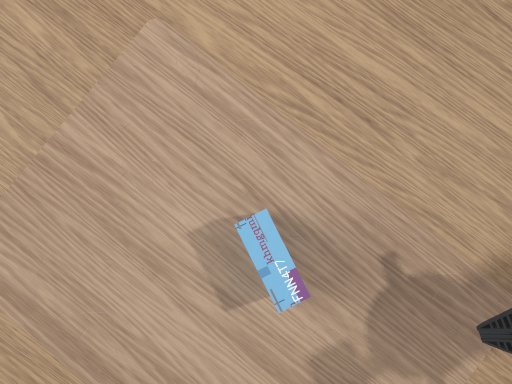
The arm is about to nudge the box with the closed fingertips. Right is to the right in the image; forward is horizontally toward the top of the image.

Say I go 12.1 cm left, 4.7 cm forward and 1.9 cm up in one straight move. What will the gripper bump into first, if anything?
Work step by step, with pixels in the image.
Path of the gripper's tip: (482, 332) to (295, 259)
Height above the table: 8.8 cm to 10.7 cm
Nothing is in the way.
Answer: Nothing
